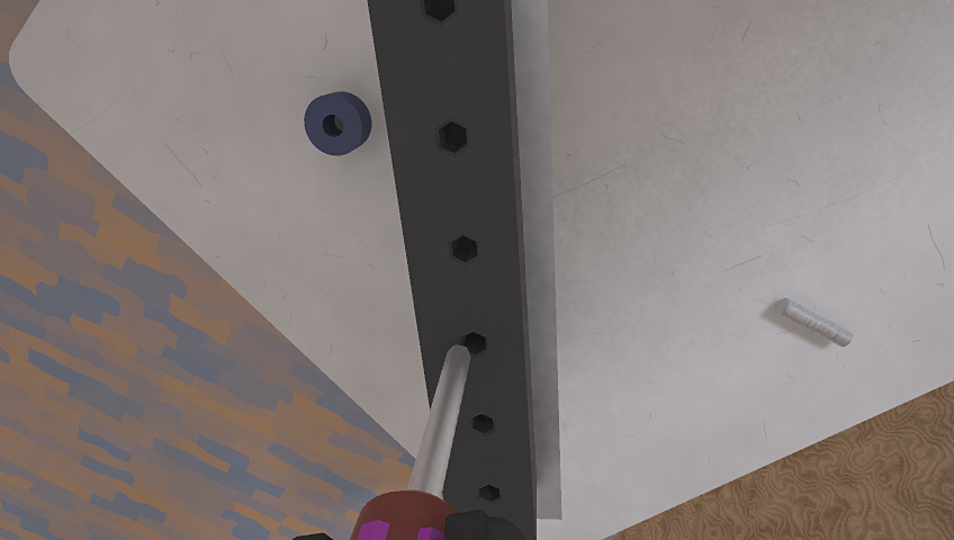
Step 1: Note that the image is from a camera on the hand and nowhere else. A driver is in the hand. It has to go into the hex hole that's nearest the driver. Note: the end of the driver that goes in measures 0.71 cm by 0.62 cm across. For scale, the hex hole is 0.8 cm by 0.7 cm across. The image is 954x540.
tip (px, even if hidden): (459, 353)
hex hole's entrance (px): (473, 344)
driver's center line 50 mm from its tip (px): (425, 486)
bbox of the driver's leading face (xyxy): [449, 345, 469, 361]
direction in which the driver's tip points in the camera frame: [0.11, -0.41, 0.91]
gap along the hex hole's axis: 2.8 mm
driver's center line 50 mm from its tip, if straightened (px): (425, 486)
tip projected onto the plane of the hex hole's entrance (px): (460, 348)

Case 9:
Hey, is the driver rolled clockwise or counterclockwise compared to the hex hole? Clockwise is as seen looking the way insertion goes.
counterclockwise

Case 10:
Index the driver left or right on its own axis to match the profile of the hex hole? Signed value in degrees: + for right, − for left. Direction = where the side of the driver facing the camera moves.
14.3

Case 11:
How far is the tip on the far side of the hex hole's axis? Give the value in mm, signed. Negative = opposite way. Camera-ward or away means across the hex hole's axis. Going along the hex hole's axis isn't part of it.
2.3

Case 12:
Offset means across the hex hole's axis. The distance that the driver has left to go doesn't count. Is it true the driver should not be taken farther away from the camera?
Yes
